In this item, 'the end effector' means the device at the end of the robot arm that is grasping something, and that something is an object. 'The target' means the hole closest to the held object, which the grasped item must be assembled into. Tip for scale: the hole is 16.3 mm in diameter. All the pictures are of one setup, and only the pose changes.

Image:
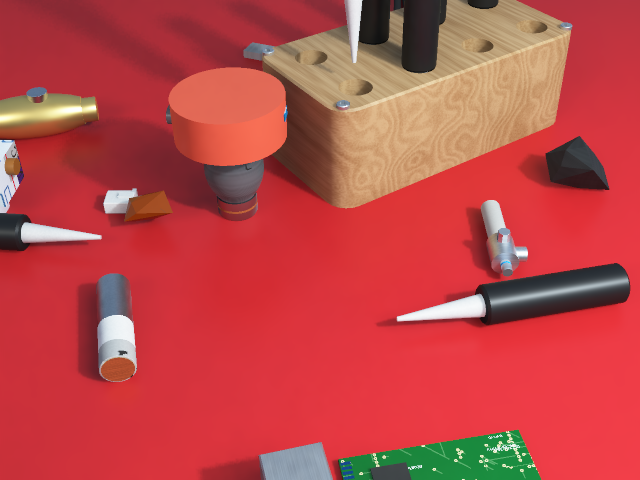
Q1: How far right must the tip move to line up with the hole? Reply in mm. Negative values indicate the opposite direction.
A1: +1

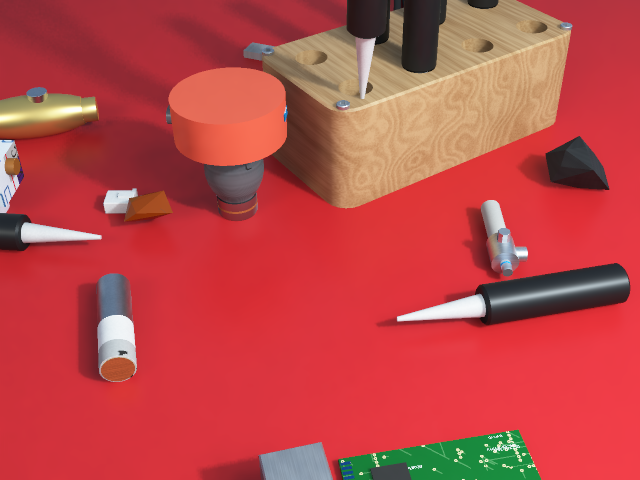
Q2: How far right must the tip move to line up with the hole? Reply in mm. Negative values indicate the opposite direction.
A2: -3

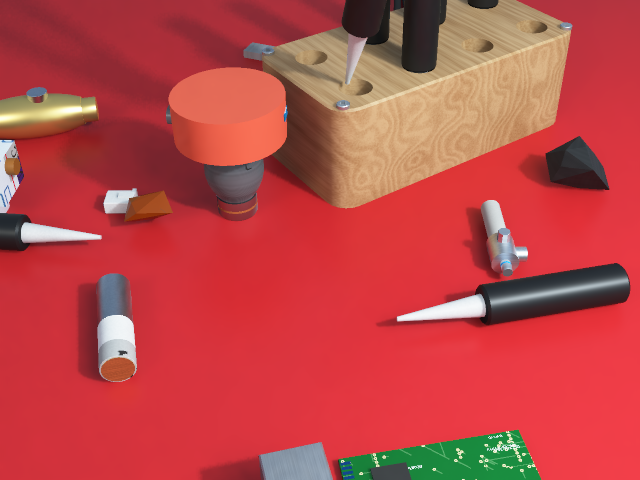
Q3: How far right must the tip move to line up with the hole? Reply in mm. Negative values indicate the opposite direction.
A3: +4

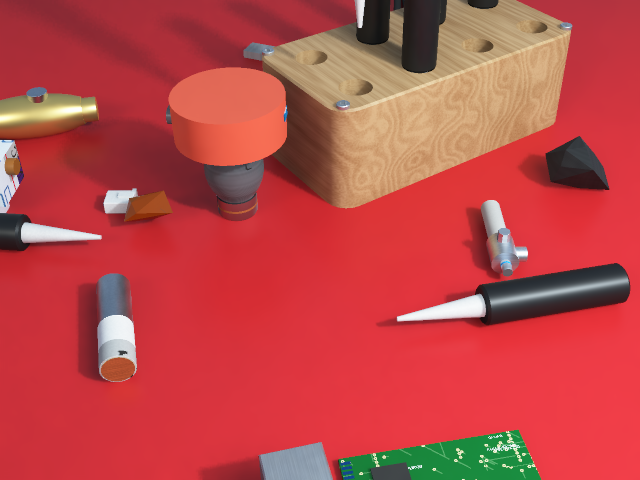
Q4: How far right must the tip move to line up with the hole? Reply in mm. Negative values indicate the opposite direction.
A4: -2
